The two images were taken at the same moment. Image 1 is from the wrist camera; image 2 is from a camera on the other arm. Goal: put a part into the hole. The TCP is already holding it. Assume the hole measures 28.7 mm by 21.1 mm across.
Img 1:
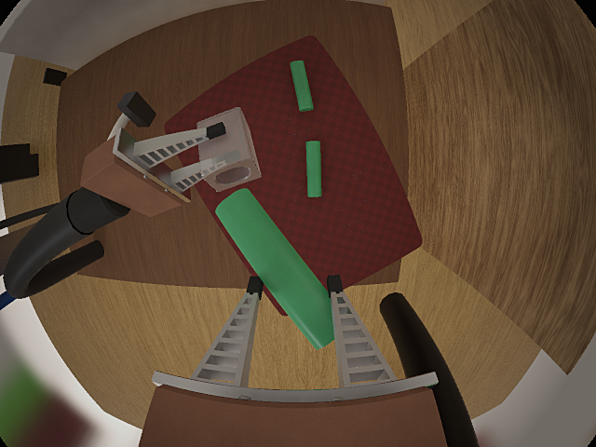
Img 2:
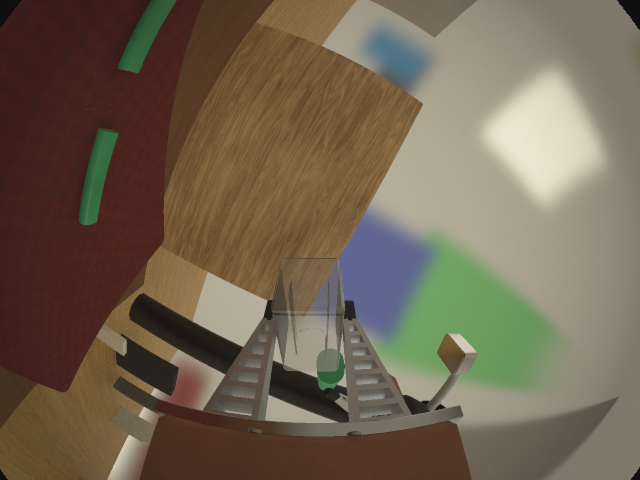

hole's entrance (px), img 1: [232, 176]
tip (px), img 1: [232, 202]
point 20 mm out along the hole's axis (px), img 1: [237, 198]
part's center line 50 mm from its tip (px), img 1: [274, 260]
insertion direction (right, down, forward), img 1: [-0.28, -0.94, 0.21]
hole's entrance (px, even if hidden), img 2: [311, 345]
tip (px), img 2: [330, 365]
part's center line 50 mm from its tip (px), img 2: [328, 373]
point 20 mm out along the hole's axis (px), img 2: [312, 360]
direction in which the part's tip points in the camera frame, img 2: [0.00, -0.60, -0.80]
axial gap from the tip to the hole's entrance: 27.8 mm
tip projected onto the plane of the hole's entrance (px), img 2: [331, 345]
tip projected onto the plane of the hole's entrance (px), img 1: [226, 169]
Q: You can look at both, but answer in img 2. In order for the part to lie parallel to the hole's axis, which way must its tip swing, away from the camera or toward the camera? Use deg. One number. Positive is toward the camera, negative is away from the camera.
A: -21
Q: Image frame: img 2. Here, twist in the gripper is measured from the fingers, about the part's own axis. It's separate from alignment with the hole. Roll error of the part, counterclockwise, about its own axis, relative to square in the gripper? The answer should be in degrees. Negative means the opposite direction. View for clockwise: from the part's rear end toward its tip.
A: 1
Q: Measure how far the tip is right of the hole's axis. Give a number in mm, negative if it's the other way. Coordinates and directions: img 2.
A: 13.7
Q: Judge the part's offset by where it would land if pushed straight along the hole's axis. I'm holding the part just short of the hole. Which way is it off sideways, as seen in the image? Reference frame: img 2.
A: Right.
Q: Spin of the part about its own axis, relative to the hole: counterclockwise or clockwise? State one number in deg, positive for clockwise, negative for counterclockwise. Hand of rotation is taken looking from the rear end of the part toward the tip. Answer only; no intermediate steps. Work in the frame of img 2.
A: 3
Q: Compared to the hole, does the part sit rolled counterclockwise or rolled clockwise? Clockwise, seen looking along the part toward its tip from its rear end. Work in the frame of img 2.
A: clockwise
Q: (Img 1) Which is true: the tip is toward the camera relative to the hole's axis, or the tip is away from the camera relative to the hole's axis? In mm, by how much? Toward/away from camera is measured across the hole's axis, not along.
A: toward, 13.1 mm
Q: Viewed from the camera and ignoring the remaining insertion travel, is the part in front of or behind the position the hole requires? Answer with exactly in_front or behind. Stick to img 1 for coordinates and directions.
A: in_front
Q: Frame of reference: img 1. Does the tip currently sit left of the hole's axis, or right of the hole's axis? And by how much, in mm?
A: left, 3.9 mm
